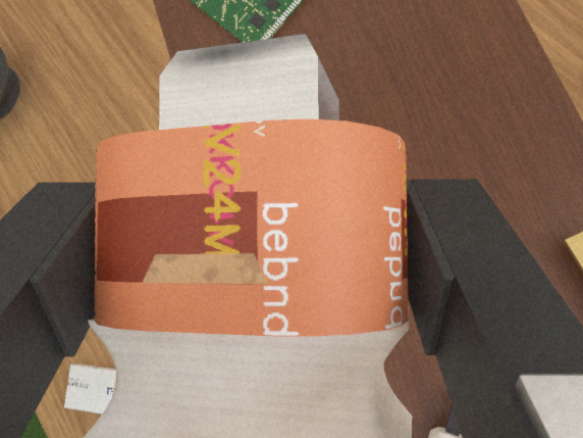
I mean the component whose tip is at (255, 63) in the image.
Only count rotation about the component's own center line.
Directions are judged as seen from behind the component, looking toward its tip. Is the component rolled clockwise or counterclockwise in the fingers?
counterclockwise
